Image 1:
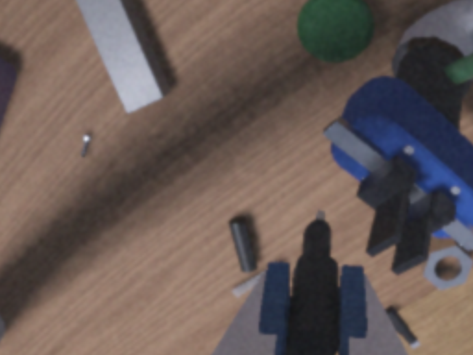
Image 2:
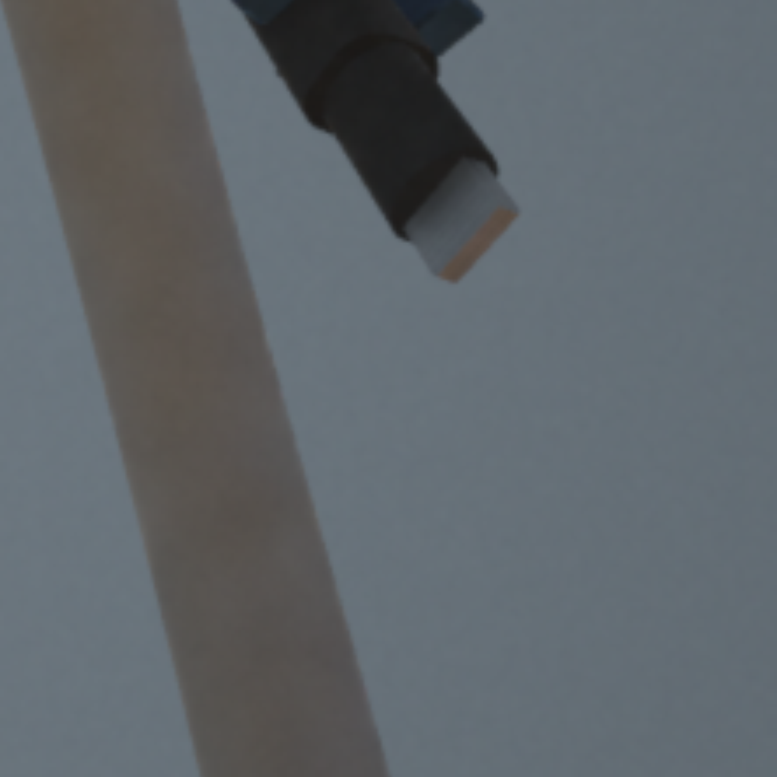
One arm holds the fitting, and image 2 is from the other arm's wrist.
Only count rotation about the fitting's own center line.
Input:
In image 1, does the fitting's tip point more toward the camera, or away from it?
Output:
away
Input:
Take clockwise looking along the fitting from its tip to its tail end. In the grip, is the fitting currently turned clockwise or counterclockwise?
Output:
counterclockwise
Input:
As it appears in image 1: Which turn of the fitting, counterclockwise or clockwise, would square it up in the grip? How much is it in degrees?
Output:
counterclockwise, 15 deg
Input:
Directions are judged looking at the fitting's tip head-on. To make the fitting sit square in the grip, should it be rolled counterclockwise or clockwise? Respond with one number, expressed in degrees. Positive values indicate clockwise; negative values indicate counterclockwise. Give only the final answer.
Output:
15
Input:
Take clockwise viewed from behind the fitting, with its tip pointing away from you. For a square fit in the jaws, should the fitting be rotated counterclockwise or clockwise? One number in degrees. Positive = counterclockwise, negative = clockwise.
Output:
15
